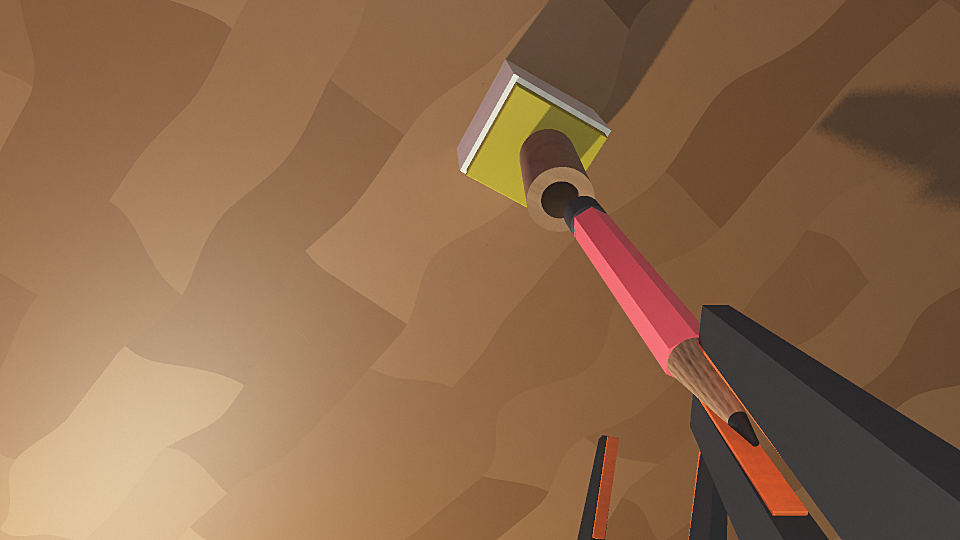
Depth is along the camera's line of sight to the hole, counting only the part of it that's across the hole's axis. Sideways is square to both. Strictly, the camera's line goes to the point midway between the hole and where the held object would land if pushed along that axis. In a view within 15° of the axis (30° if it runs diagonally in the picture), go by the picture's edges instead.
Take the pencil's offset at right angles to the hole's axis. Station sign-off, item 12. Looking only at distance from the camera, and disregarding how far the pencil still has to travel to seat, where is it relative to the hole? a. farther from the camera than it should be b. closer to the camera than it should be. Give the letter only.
a
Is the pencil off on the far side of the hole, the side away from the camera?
Yes
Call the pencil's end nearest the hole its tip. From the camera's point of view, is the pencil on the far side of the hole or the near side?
The far side
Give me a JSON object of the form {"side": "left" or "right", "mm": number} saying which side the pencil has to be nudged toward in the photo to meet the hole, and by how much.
{"side": "left", "mm": 4.3}
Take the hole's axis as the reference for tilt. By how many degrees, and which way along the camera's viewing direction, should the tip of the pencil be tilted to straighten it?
3° away from the camera
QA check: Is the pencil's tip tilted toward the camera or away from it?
The tip is tilted 3° toward the camera.
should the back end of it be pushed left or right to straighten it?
left
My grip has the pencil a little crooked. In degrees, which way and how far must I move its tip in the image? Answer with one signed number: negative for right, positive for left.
-7°
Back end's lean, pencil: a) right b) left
a
